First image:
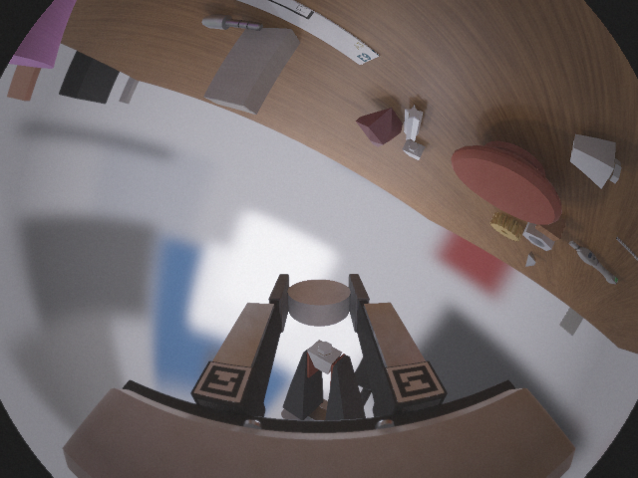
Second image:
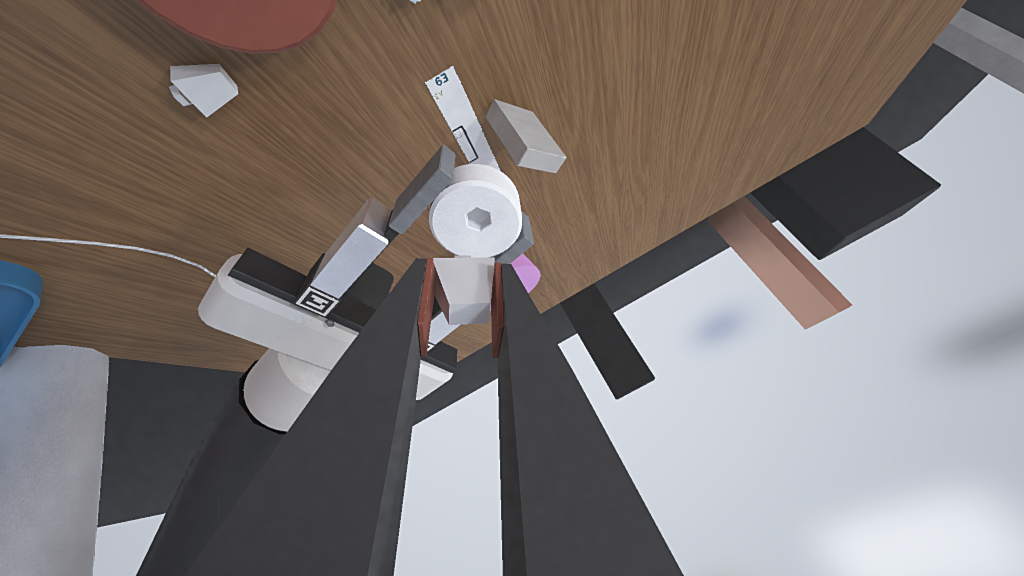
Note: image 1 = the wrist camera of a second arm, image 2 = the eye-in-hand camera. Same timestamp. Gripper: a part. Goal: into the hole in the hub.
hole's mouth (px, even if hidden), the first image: (320, 309)
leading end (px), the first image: (324, 346)
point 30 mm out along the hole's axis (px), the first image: (320, 343)
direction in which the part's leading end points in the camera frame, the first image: [0.00, -0.92, -0.38]
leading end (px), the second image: (461, 266)
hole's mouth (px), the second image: (478, 219)
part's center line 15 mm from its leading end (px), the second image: (465, 288)
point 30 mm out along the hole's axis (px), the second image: (478, 264)
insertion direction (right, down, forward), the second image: [-0.07, -0.72, 0.69]
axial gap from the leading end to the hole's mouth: 28.6 mm
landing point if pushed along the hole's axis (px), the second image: (464, 223)
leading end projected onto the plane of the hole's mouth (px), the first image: (325, 313)

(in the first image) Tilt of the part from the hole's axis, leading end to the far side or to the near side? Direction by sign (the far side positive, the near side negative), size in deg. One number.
-11

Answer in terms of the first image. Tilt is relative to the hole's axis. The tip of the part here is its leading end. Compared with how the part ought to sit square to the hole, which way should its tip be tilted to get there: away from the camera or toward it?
Away from the camera

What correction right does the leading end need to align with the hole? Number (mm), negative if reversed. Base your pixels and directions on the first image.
-3.6

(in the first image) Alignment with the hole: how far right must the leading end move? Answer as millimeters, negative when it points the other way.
-3.6

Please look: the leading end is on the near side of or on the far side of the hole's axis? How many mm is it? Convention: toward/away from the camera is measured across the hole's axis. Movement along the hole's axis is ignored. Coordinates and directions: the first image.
near side, 5.4 mm

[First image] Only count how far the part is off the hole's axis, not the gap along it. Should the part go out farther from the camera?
Yes

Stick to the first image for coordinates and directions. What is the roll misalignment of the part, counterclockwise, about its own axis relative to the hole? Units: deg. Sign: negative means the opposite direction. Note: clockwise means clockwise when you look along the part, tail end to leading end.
18

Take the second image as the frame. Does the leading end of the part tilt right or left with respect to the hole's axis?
left

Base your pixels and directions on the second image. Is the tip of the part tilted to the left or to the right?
The tip is tilted to the left.
